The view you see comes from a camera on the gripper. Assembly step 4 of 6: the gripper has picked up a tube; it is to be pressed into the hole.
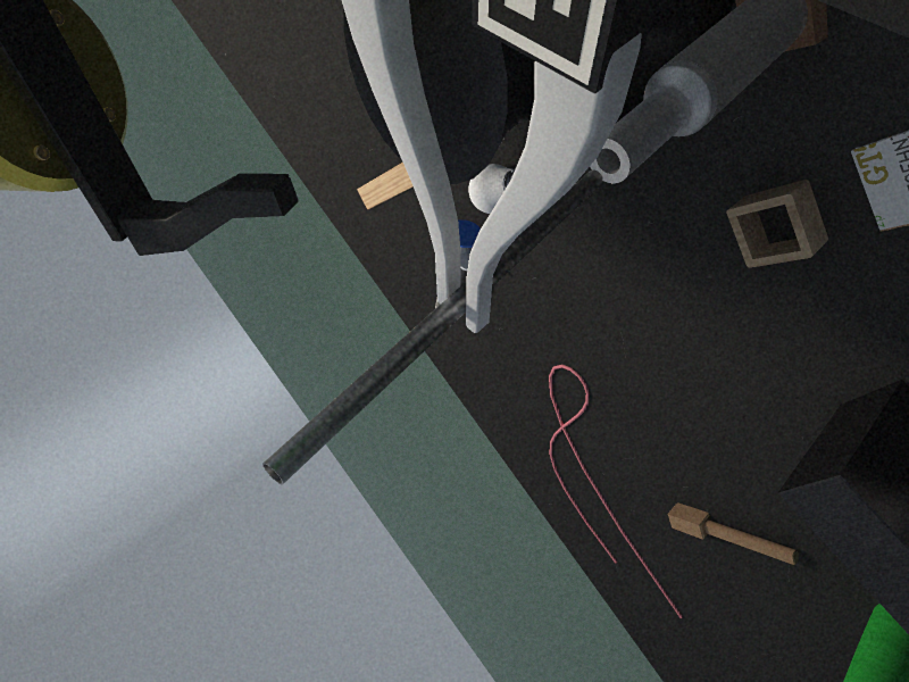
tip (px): (594, 178)
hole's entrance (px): (608, 161)
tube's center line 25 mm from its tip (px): (543, 225)
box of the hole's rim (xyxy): [596, 148, 620, 173]
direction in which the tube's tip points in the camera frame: [0.60, -0.58, 0.55]
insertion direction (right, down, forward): [0.67, -0.61, 0.43]
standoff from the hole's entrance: 8.1 mm
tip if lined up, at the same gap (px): (590, 176)
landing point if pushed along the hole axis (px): (612, 163)
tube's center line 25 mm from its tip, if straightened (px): (535, 230)

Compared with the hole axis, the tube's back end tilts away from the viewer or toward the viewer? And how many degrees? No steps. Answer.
toward, 8 degrees

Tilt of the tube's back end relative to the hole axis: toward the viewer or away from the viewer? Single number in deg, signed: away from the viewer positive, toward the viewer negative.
-8
